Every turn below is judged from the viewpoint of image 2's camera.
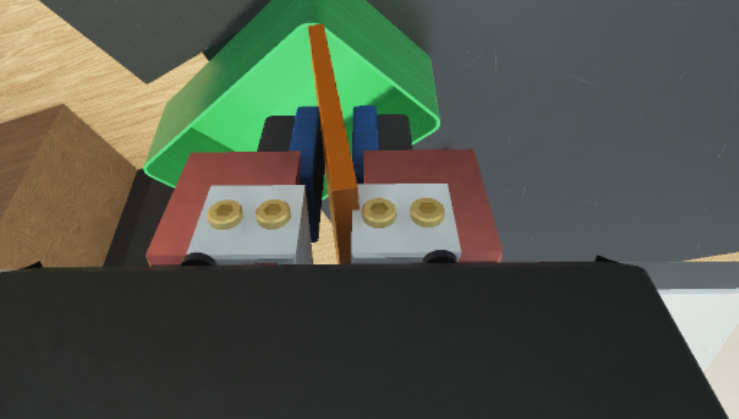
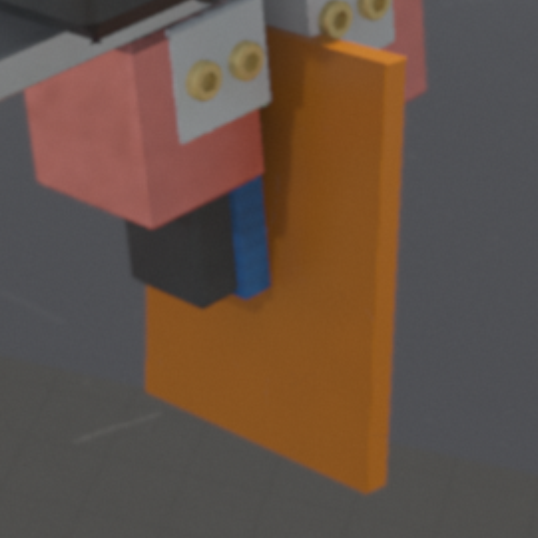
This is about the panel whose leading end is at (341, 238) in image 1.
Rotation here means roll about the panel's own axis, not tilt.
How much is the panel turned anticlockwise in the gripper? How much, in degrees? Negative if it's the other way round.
-8
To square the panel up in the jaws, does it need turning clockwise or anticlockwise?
Anticlockwise
